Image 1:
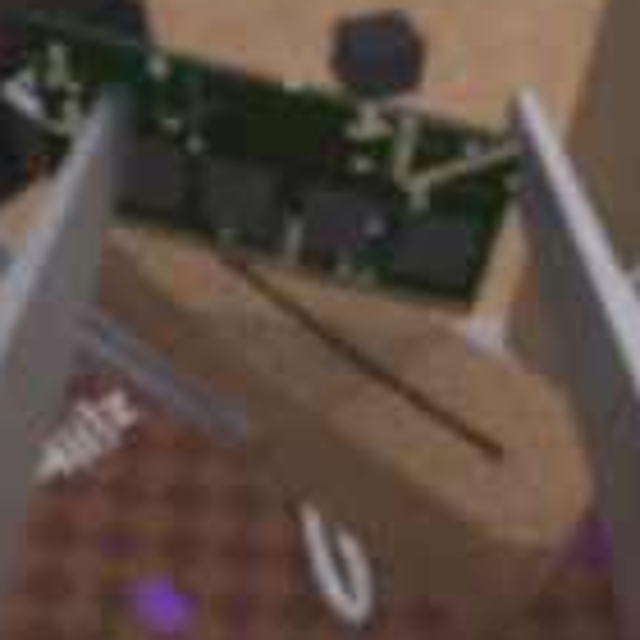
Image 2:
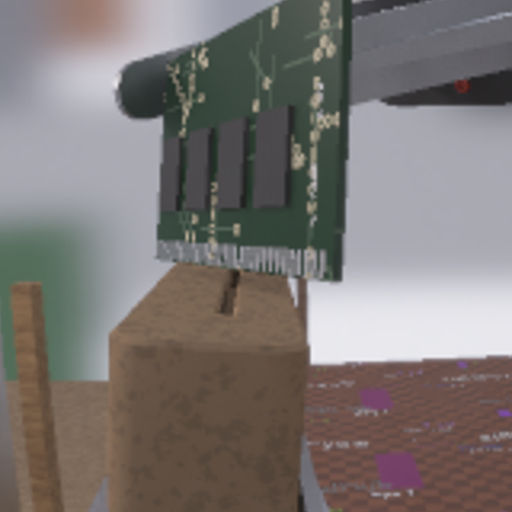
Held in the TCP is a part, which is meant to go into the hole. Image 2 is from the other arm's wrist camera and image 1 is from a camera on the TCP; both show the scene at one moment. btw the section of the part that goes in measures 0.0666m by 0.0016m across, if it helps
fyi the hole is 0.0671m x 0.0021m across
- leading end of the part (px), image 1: (257, 262)
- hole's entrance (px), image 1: (321, 329)
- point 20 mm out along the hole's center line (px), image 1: (322, 252)
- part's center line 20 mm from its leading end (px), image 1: (262, 185)
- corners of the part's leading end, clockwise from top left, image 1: (67, 201), (463, 308), (461, 317), (63, 208)
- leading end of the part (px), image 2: (227, 268)
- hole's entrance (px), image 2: (232, 281)
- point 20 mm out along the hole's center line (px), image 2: (237, 175)
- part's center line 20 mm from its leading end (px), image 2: (232, 150)
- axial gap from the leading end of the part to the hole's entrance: 4 mm
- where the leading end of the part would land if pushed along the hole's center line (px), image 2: (225, 292)
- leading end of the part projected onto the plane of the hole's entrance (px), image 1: (258, 277)
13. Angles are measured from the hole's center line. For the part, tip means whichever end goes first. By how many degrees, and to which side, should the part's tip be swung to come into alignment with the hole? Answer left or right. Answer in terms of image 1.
3 degrees, right
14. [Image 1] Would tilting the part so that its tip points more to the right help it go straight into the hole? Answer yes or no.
yes
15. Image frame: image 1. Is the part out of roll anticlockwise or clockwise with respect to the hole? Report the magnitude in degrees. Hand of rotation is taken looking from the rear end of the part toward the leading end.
27° anticlockwise
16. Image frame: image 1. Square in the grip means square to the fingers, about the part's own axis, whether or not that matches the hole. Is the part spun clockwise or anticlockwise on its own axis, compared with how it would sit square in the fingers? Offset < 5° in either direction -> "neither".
clockwise
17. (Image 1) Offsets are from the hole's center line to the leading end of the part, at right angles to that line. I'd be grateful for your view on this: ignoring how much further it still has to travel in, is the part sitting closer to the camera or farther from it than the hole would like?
farther
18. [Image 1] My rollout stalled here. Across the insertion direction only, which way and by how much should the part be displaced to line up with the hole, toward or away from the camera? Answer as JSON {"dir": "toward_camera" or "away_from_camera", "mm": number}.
{"dir": "toward_camera", "mm": 10}
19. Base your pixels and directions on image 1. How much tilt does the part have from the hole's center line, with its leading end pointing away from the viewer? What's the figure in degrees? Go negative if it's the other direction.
3
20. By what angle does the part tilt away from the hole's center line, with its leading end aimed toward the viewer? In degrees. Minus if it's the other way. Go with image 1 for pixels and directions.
-3
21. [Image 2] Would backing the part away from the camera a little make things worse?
No
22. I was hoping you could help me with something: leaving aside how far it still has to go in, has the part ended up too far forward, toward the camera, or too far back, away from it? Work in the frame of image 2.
forward
